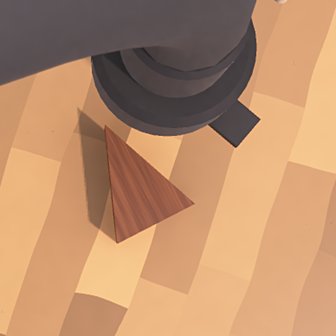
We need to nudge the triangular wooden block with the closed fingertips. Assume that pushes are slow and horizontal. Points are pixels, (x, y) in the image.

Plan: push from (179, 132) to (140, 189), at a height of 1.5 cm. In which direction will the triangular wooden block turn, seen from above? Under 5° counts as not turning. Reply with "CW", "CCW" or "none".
none
